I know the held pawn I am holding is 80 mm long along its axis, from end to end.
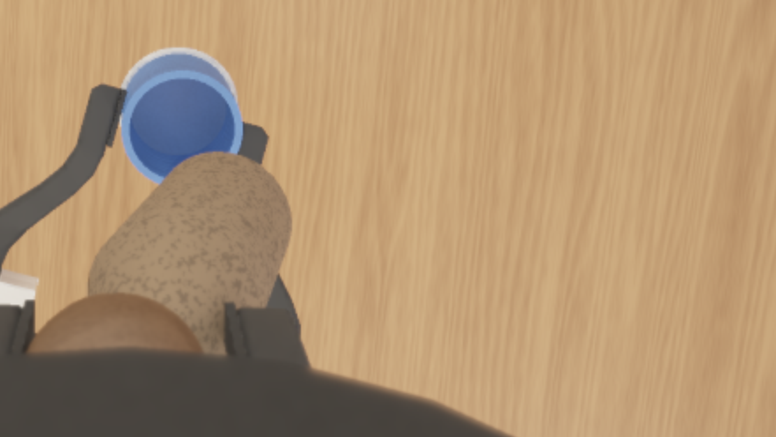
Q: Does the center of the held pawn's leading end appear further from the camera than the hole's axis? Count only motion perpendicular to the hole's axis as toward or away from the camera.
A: Yes
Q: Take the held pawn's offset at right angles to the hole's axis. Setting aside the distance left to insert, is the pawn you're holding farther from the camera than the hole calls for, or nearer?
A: Farther
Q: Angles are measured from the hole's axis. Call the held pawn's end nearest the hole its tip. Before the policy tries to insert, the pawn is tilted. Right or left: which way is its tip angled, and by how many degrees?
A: Right, 16 degrees
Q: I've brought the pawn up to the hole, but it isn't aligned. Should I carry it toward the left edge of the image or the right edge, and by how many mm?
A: The left edge, 4.4 mm
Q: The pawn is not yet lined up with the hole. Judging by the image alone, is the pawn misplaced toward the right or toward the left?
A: Toward the right
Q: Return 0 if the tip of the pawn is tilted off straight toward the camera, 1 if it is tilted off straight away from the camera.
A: 1
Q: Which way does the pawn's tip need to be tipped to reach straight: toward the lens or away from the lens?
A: Toward the lens, by 5°.
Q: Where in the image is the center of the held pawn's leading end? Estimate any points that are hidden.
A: [222, 218]
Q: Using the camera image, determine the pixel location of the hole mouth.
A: [182, 130]
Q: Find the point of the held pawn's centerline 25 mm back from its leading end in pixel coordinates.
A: [193, 266]
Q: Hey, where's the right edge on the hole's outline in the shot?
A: [233, 118]
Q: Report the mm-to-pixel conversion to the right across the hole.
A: 3.9
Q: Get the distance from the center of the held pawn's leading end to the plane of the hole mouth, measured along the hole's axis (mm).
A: 59.6
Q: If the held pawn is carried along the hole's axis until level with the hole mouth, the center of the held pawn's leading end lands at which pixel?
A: [201, 136]
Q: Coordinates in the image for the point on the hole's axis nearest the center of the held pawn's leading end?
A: [197, 210]
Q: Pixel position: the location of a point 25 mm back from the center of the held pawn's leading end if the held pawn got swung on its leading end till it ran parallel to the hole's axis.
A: [236, 272]
